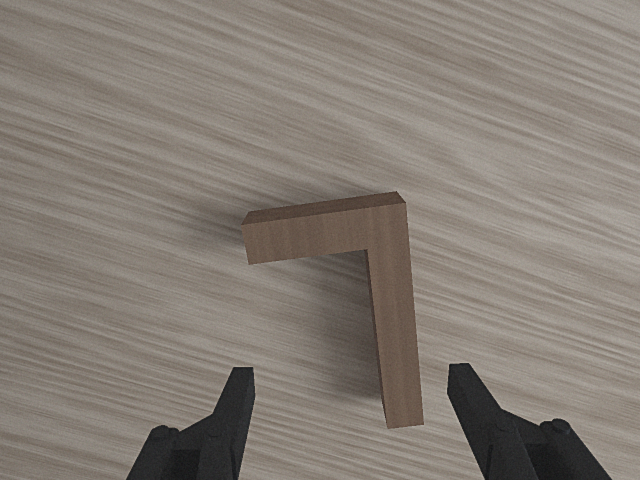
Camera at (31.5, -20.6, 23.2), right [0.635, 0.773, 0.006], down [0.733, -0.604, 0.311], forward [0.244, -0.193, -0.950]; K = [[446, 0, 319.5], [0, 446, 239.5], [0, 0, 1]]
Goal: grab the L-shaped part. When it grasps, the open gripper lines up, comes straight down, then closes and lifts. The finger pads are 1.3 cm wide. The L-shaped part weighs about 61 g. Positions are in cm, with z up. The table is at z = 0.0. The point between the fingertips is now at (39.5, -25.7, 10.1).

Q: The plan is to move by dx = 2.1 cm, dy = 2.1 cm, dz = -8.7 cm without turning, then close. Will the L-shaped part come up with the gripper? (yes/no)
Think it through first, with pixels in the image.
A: Open fingertips: (331, 286) and (456, 284)
Their height above the table: 1.4 cm
Way in: clear.
The fingers overlap it by 1.2 cm from their tips.
Width at the pads: 2.1 cm
Once gripped, the pads press on it about 5° from head-on.
Weight: about 61 g
Center of mass: (366, 288), 1.3 cm horizontally from the middle of where it's gripped
The pads can hold that.
Answer: yes

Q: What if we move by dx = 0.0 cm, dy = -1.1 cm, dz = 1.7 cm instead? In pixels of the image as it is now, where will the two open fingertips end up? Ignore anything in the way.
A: (221, 434) and (435, 431)

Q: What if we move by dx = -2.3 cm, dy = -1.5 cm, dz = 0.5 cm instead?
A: (171, 370) and (373, 367)

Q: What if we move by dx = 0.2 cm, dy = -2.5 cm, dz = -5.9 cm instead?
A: (234, 338) and (372, 336)

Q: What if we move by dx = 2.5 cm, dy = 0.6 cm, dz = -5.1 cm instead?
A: (315, 343) and (459, 341)
